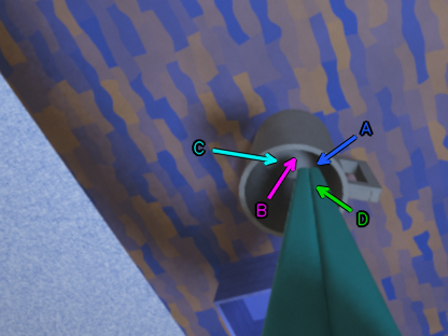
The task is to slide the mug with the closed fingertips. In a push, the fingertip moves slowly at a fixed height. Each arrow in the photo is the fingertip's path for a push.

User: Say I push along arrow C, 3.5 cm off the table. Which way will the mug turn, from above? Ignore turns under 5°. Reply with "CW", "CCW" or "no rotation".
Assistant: no rotation
